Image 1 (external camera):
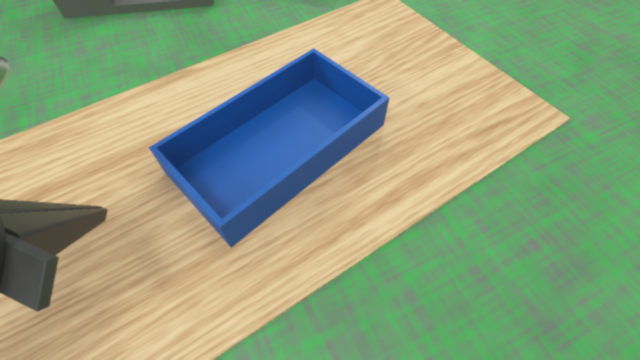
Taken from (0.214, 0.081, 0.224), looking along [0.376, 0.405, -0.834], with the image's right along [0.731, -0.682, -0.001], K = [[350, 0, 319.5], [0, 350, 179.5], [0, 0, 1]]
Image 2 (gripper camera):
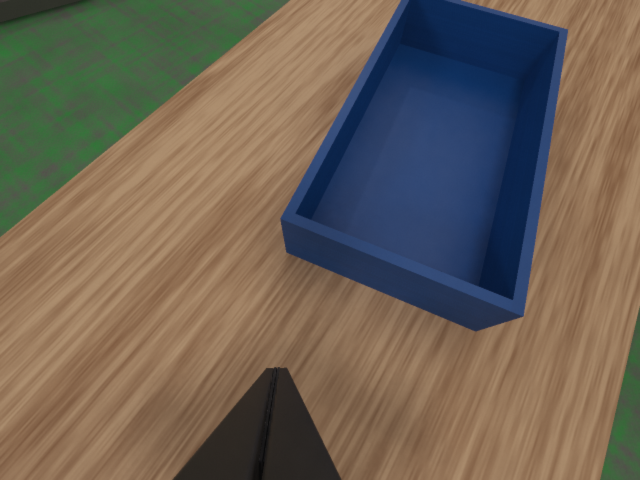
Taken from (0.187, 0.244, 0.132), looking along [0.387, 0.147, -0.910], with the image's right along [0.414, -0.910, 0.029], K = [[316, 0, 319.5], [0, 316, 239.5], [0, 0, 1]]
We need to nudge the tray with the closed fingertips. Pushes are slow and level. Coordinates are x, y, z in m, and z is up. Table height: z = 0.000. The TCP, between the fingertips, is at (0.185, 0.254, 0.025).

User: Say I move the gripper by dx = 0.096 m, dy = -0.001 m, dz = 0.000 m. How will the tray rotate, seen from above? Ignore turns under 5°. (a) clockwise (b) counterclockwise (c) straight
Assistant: a

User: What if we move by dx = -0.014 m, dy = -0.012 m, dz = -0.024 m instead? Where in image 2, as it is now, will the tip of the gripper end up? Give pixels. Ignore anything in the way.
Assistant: (296, 431)
